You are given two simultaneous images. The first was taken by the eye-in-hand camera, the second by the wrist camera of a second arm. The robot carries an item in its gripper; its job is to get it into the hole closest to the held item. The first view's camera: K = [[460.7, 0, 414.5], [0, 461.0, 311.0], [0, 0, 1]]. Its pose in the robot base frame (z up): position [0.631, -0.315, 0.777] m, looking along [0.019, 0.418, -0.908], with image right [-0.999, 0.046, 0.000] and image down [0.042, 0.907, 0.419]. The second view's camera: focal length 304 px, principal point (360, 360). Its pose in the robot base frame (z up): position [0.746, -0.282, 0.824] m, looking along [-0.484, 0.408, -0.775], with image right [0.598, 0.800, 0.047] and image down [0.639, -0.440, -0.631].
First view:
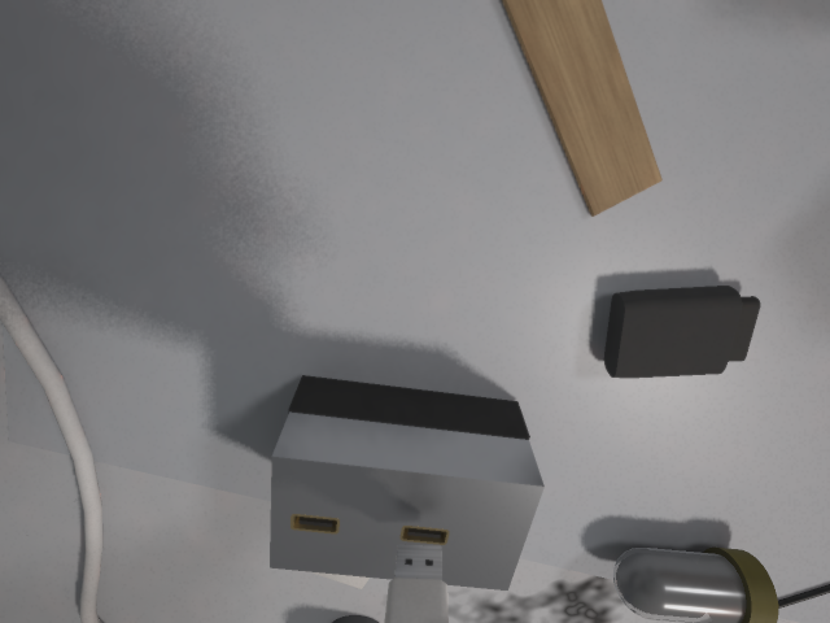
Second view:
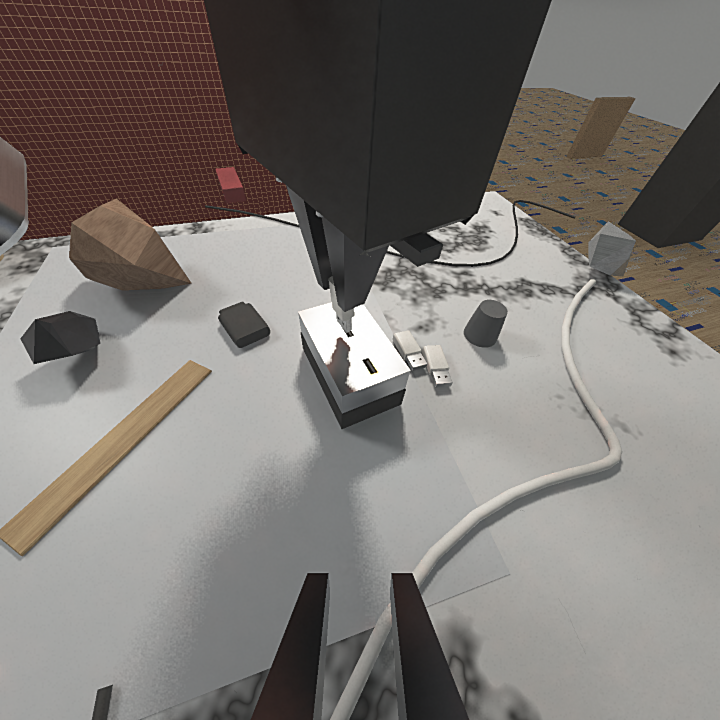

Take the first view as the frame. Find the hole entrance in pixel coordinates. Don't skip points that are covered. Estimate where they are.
(424, 535)
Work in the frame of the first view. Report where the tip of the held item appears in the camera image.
(419, 551)
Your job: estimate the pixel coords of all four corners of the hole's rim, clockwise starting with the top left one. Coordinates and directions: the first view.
(404, 527), (447, 531), (444, 543), (402, 538)
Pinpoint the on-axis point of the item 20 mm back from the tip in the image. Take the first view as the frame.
(416, 621)
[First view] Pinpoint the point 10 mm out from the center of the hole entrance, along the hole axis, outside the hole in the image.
(425, 567)
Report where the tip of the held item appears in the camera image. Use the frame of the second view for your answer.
(344, 325)
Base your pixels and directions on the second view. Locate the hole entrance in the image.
(347, 330)
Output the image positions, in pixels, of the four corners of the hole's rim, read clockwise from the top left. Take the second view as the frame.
(340, 325), (346, 323), (354, 335), (348, 338)
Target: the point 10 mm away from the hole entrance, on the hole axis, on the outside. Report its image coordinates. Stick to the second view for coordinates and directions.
(347, 319)
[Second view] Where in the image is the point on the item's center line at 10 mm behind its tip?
(343, 314)
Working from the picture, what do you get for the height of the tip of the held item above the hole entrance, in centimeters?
0.78 cm
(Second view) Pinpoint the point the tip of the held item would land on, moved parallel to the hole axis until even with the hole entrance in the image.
(344, 334)
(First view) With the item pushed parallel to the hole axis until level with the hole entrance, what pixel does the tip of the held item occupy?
(419, 526)
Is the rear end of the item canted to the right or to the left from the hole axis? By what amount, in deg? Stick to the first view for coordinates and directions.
left, 2°
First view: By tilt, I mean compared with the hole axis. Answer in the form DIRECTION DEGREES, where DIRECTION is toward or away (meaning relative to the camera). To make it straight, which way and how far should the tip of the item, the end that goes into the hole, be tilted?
toward 6
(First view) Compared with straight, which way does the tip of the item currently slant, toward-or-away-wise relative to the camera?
Away from the camera
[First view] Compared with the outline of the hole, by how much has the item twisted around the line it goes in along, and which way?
Anticlockwise, 8°.
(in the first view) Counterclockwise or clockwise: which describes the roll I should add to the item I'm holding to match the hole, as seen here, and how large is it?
Clockwise, 8°.
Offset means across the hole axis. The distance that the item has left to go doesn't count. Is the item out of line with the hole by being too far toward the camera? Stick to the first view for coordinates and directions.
Yes
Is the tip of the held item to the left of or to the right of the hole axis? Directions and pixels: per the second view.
left
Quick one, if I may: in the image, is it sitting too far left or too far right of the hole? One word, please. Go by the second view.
left
